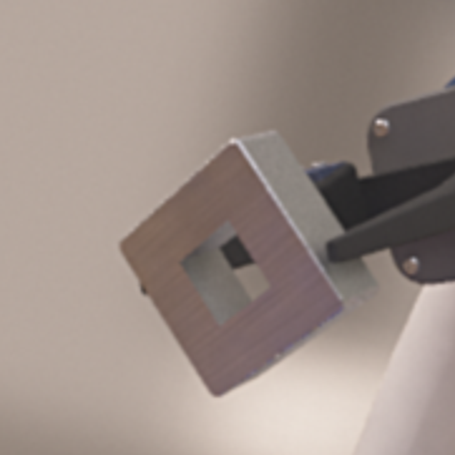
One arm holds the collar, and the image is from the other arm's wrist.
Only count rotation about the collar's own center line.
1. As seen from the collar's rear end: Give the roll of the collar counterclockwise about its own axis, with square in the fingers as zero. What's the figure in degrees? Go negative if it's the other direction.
-24
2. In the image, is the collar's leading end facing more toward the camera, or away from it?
Toward
